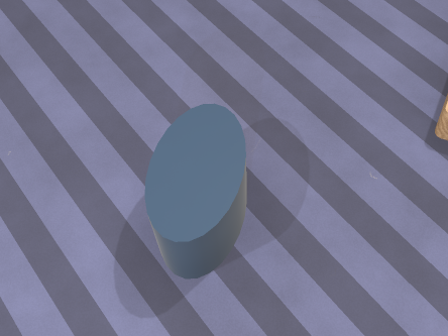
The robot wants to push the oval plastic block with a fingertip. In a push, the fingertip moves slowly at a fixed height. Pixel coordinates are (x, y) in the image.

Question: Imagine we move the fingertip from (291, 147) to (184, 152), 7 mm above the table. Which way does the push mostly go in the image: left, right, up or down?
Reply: left

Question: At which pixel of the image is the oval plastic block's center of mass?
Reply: (200, 190)

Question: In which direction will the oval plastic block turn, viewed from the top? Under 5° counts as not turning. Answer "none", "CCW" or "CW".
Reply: CCW
